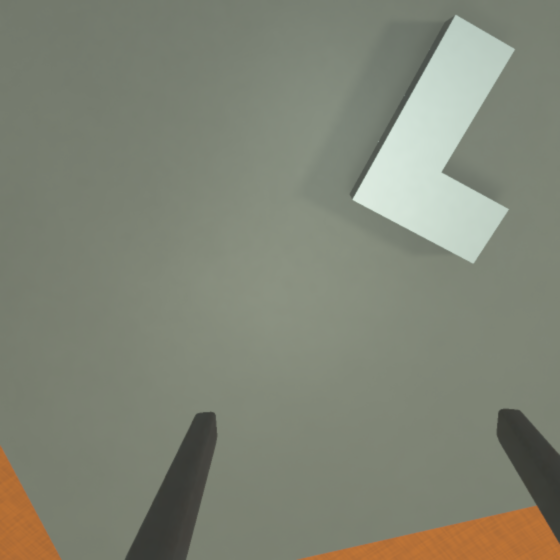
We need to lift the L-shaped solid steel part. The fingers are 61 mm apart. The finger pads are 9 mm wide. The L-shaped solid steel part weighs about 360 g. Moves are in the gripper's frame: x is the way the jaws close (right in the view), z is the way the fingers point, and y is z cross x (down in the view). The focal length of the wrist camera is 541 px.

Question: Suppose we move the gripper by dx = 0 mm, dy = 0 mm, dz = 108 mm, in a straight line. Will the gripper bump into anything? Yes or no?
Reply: No
